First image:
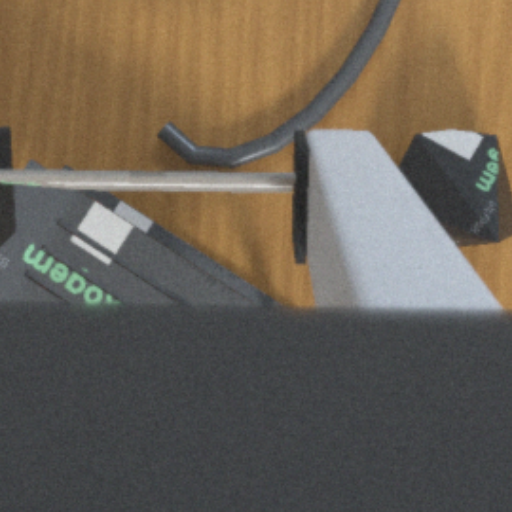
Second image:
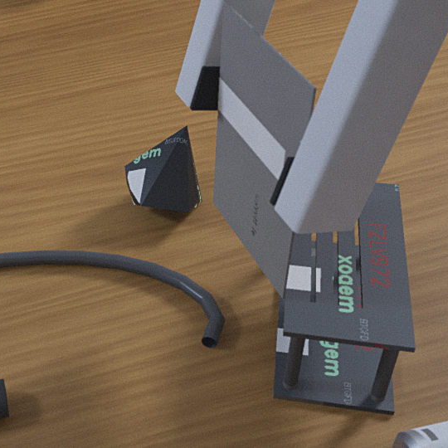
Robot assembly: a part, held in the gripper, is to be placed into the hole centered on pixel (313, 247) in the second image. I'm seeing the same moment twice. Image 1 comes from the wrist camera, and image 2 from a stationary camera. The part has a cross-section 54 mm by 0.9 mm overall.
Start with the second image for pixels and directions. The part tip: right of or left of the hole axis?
left
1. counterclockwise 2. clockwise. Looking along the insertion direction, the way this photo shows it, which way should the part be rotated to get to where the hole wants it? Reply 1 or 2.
2
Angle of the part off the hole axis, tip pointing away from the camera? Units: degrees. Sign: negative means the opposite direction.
2
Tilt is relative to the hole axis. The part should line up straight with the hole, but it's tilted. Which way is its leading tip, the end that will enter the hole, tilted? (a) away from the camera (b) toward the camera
a
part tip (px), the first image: (184, 189)
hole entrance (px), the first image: (148, 279)
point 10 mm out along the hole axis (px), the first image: (141, 284)
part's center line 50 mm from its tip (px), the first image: (149, 182)
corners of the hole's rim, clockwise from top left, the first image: (62, 219), (239, 335), (235, 341), (58, 225)
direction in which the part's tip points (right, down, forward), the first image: [0.05, 0.08, 1.00]
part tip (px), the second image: (246, 247)
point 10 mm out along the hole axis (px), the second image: (317, 227)
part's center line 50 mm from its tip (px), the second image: (257, 138)
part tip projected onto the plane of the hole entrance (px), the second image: (246, 249)
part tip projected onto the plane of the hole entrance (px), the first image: (184, 189)
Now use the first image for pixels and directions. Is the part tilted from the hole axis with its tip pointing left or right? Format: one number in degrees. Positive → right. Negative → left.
1
